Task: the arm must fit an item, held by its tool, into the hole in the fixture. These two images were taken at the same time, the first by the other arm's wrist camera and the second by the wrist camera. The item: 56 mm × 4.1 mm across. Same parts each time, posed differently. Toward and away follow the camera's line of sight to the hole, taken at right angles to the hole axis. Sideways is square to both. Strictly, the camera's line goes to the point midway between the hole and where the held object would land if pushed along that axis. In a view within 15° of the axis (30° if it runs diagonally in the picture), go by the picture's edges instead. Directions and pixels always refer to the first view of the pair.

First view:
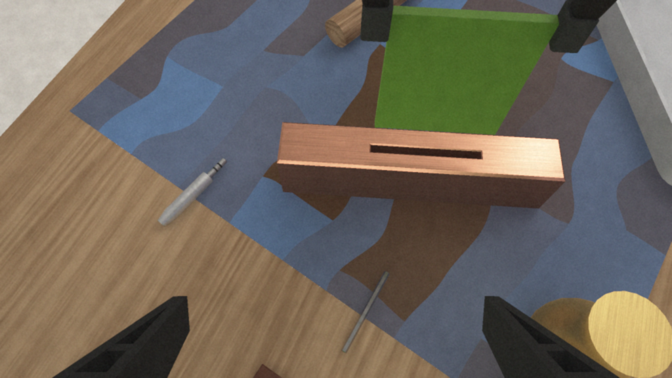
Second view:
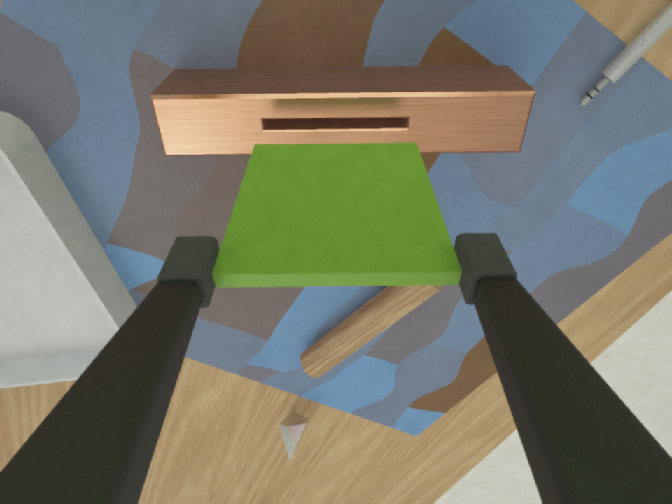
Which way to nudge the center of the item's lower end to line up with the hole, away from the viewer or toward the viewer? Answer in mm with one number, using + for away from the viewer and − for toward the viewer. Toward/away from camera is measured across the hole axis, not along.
0

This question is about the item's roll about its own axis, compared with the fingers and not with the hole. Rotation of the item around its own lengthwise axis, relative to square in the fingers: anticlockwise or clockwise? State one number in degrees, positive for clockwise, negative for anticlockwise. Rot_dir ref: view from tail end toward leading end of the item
0

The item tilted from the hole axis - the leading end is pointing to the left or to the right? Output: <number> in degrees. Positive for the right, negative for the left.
0

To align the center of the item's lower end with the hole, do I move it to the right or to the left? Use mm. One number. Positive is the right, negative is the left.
0
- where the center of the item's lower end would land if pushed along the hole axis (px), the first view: [426, 151]

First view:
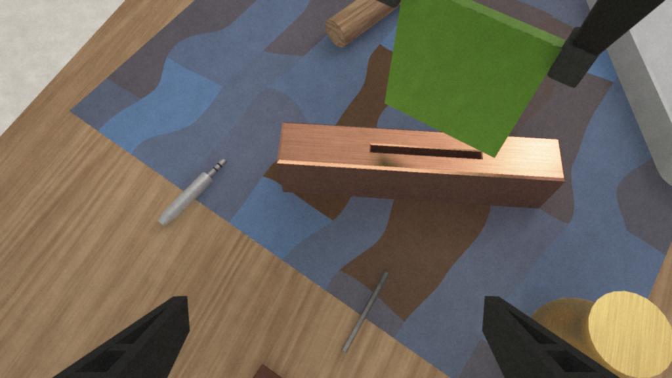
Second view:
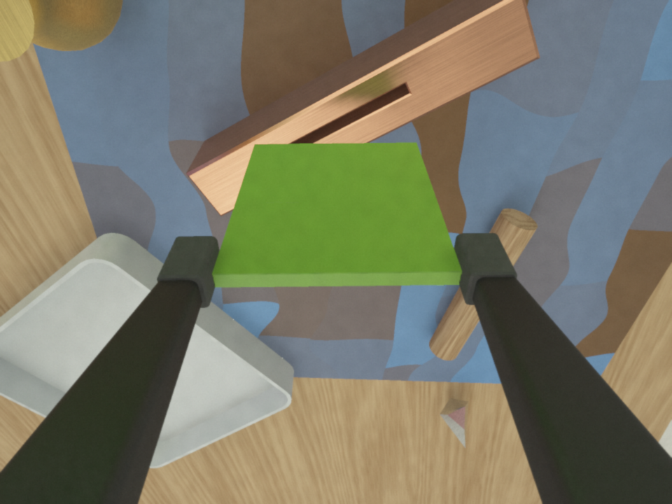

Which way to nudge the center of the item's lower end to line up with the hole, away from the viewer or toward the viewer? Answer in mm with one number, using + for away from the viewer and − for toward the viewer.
+1

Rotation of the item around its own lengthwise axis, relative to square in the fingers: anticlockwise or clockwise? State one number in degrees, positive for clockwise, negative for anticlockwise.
0

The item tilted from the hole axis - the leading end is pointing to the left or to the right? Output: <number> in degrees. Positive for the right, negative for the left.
0

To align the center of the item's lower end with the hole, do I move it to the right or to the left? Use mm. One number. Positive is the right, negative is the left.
-2
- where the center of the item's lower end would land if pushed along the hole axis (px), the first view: [429, 155]

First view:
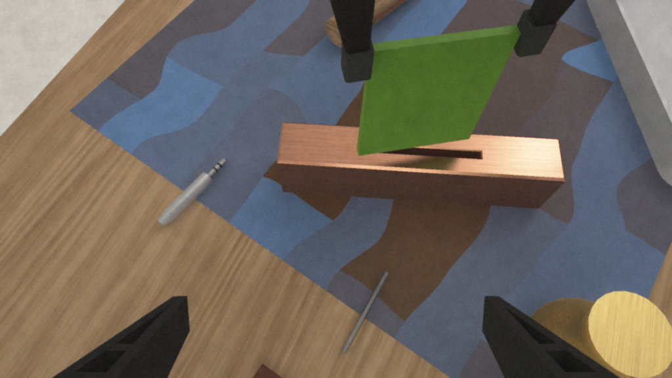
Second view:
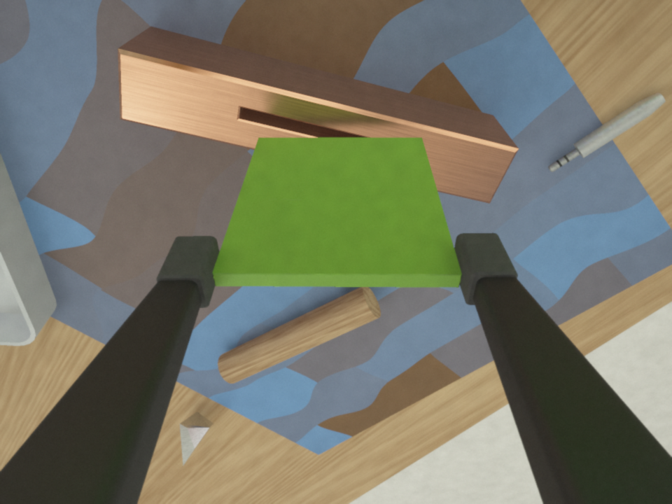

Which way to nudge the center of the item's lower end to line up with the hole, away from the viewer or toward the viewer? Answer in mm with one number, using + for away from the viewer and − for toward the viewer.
+4

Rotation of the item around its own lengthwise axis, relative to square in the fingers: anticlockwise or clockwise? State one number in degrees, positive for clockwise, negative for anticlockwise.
0

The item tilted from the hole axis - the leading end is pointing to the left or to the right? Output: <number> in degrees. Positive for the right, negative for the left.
0

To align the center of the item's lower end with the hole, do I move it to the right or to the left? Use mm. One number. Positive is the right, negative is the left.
+7
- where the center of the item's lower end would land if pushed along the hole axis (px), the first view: [410, 154]

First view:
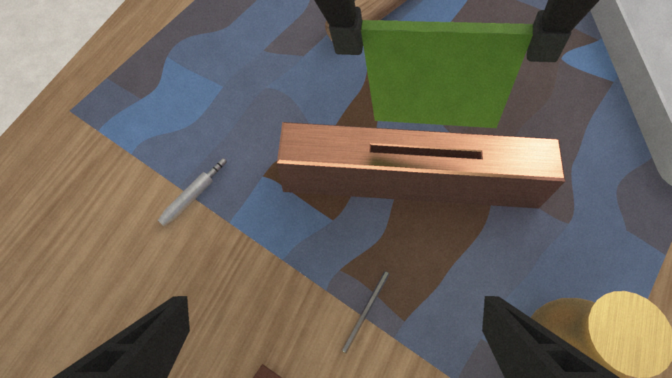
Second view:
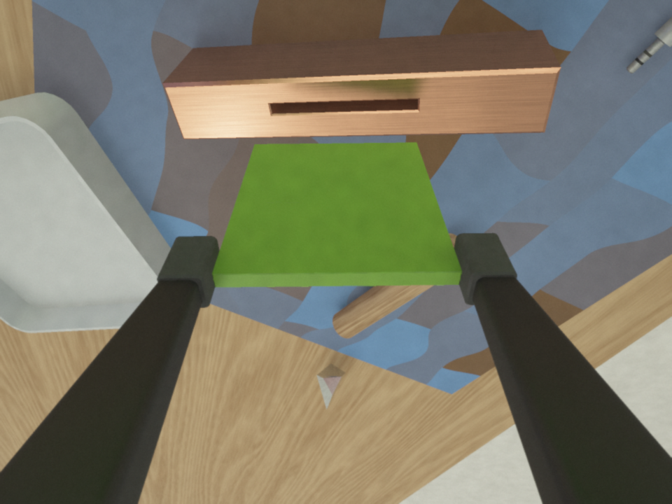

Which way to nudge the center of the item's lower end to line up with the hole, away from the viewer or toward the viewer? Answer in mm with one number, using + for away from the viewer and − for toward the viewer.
-3

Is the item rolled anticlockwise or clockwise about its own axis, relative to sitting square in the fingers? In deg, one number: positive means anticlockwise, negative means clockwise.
0

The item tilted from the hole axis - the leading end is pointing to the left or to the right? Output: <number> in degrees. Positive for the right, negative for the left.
+6

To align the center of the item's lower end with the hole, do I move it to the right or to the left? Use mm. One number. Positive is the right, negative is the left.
+1
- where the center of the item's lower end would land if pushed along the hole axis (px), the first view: [426, 145]
